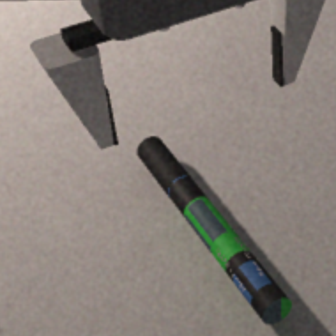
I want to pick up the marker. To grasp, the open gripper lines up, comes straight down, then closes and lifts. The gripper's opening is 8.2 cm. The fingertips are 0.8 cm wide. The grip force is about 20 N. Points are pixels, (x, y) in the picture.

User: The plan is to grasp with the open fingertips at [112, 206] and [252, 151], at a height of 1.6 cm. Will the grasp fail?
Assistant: Yes.
